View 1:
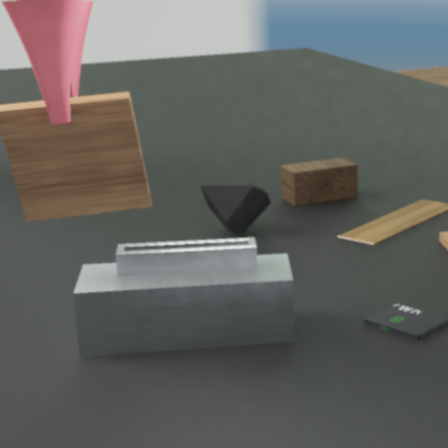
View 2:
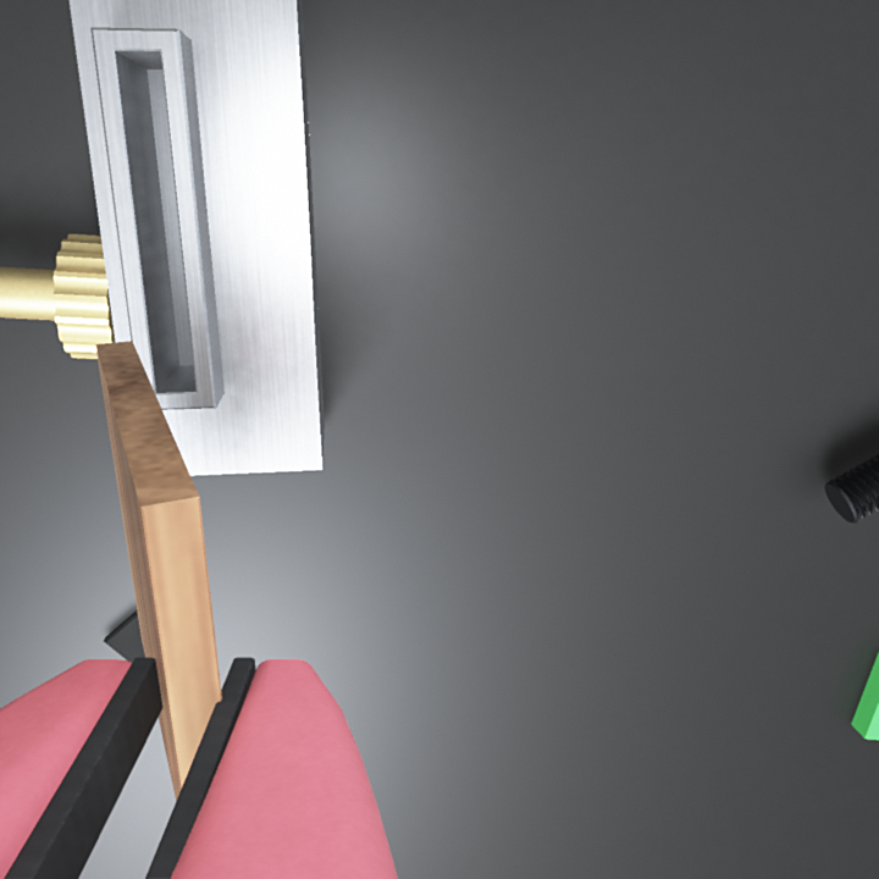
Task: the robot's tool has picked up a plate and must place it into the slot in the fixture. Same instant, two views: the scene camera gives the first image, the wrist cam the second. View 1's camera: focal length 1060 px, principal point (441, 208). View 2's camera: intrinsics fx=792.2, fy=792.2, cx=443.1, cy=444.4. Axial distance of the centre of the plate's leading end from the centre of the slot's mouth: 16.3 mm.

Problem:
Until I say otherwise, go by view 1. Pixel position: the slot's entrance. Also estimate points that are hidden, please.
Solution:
(187, 245)

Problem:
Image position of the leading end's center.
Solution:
(90, 211)

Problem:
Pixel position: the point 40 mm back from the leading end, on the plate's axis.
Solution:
(70, 132)

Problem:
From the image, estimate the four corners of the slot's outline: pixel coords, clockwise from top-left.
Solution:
(124, 245), (248, 239), (249, 244), (123, 250)

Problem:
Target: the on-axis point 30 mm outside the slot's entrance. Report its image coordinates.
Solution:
(183, 179)

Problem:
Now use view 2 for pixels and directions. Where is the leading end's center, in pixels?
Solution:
(137, 500)

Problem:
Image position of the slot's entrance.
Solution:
(157, 233)

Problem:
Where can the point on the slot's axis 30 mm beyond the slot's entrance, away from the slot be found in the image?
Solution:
(106, 247)

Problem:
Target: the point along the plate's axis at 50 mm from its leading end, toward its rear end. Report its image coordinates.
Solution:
(192, 701)

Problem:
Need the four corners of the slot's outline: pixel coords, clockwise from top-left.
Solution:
(114, 50), (160, 50), (195, 392), (155, 393)

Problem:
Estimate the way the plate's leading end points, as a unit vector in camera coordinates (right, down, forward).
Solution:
[-0.43, -0.37, 0.82]

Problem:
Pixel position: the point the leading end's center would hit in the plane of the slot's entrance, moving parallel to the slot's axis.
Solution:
(159, 465)

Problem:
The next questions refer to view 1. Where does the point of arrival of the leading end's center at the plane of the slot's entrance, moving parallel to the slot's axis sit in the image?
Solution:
(93, 246)

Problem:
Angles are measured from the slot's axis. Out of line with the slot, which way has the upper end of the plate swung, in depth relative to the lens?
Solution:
Toward the lens

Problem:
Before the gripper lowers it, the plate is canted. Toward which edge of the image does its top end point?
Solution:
Left
